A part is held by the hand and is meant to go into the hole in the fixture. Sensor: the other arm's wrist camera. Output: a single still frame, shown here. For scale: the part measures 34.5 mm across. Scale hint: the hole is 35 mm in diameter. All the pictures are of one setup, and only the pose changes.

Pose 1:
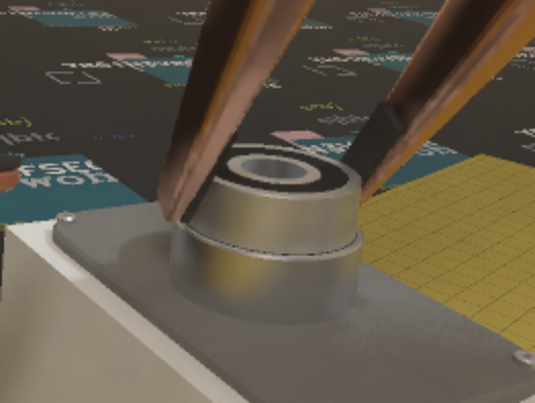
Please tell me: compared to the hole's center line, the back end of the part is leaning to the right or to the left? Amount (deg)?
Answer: 0 degrees
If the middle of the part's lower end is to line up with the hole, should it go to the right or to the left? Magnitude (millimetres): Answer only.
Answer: 0.0 mm
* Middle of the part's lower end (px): (268, 220)
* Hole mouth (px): (268, 221)

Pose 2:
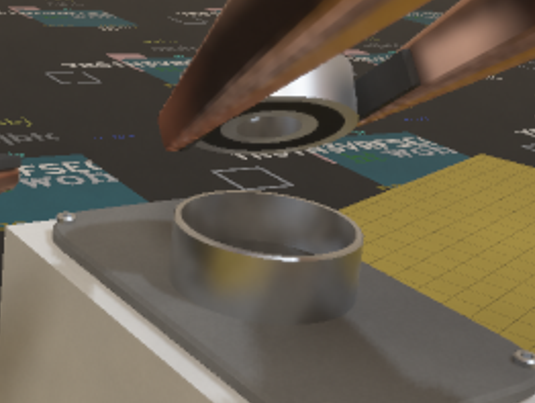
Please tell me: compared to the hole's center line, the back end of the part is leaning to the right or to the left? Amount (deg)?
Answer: Left, 11 degrees
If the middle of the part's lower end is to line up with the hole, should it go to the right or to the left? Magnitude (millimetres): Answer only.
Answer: Right, 1.8 mm
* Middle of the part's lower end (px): (269, 127)
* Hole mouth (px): (268, 221)

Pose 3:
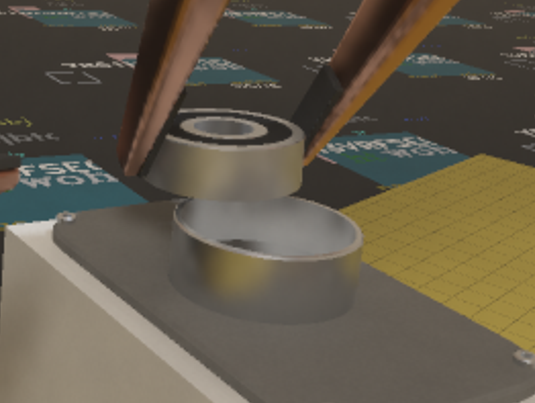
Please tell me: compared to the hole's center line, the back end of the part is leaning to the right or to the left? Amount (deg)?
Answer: Left, 2 degrees
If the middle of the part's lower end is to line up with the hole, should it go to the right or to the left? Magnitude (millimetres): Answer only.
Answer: Right, 10.6 mm
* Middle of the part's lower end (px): (221, 176)
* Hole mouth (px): (268, 221)

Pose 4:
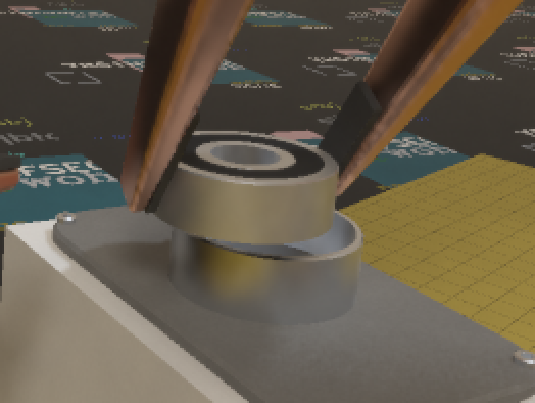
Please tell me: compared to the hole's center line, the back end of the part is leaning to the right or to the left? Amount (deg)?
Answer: Left, 1 degree
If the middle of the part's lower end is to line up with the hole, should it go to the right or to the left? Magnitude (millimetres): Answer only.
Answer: Right, 5.5 mm
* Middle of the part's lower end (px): (240, 210)
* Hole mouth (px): (268, 221)

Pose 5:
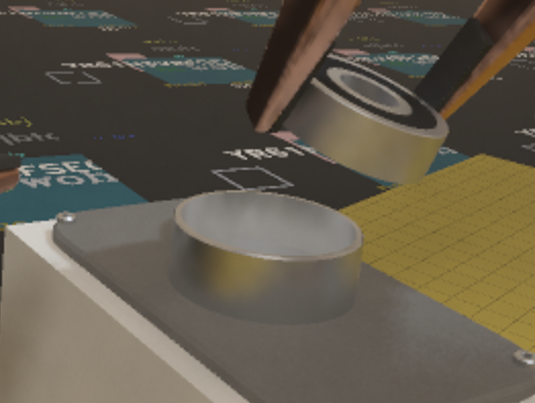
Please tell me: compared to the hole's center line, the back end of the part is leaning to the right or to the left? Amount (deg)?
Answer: Right, 19 degrees
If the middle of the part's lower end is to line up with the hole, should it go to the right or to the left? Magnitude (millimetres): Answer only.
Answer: Left, 13.4 mm
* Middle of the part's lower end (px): (345, 136)
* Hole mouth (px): (268, 221)

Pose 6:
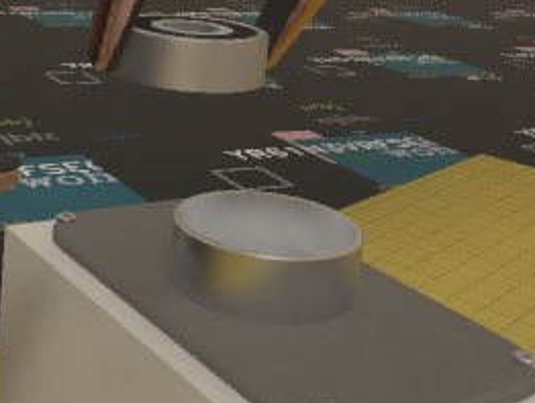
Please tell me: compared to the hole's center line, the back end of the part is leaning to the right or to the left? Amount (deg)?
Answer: 0 degrees
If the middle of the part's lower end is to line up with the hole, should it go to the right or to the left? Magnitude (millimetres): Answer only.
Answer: Right, 20.1 mm
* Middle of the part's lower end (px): (187, 74)
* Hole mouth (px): (268, 221)
